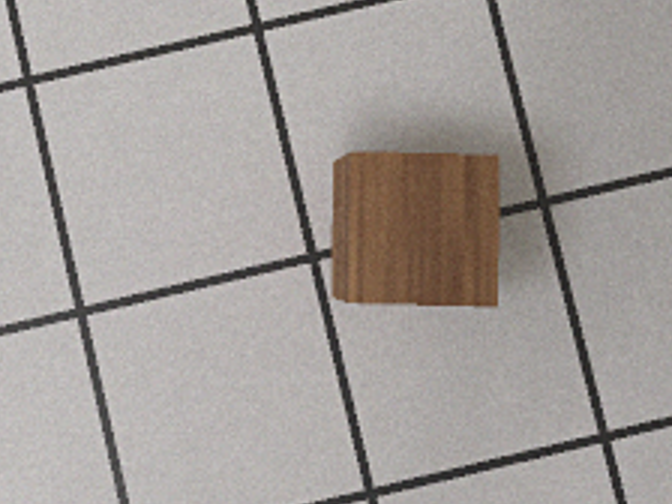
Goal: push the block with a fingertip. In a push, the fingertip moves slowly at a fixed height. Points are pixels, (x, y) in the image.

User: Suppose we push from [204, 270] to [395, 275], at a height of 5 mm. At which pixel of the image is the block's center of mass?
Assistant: [410, 229]

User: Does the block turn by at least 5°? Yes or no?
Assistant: Yes
